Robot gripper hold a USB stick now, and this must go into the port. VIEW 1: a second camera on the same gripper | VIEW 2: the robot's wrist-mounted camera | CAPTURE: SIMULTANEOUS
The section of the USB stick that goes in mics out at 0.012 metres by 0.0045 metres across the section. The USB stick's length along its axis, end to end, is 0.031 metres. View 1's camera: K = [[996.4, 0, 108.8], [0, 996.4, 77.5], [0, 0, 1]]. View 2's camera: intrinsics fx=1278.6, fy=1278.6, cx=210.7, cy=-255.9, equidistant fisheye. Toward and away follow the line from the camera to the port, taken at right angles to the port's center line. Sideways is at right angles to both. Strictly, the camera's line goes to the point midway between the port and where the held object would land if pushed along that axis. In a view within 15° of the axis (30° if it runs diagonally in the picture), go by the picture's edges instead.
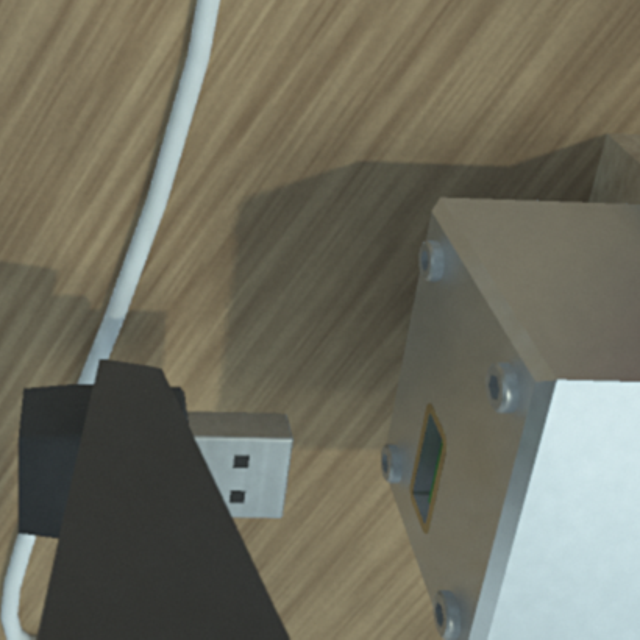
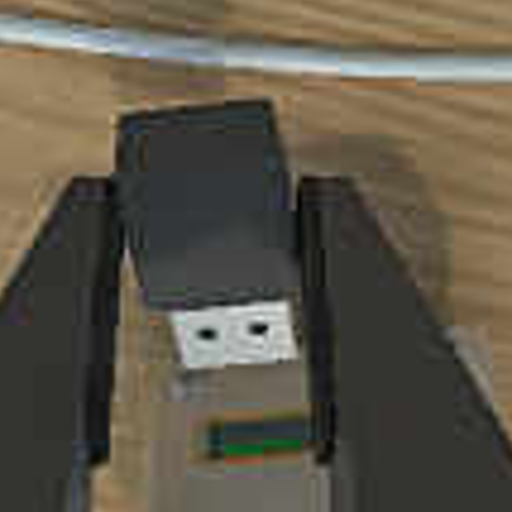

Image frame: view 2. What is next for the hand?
It's lined up and straight, so push it straight in.
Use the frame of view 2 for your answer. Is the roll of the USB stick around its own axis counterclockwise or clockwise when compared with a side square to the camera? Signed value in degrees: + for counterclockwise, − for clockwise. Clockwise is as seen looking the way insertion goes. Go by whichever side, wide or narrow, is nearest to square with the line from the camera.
-8
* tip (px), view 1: (285, 465)
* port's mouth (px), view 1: (427, 468)
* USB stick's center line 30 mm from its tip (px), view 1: (29, 460)
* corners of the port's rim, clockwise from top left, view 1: (430, 410), (444, 442), (425, 526), (412, 492)
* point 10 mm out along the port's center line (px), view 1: (343, 466)
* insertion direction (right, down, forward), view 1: [1.00, 0.04, 0.03]
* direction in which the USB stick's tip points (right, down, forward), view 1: [1.00, 0.03, 0.02]
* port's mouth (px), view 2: (258, 437)
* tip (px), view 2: (240, 349)
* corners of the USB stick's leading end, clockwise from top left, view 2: (184, 338), (295, 327), (297, 359), (183, 370)
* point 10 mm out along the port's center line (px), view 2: (248, 386)
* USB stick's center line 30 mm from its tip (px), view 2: (196, 143)
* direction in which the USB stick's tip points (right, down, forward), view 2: [0.15, 0.91, 0.39]
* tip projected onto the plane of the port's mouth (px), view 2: (258, 438)
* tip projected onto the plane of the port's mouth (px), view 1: (428, 469)
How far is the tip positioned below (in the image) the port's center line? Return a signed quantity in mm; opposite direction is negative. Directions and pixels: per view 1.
0
